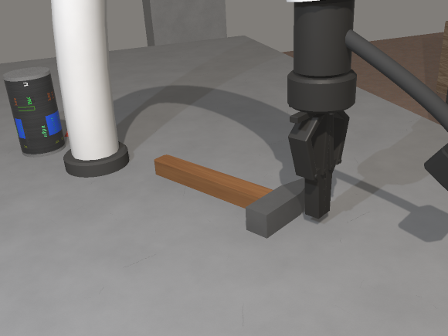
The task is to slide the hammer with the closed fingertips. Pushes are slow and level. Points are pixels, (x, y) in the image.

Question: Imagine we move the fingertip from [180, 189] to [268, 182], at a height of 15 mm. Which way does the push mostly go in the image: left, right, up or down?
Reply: right

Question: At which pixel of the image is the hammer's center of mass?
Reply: [272, 203]

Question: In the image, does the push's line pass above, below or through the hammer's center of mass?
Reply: Above it

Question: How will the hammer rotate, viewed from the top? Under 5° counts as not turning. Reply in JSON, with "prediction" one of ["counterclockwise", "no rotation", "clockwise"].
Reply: {"prediction": "clockwise"}
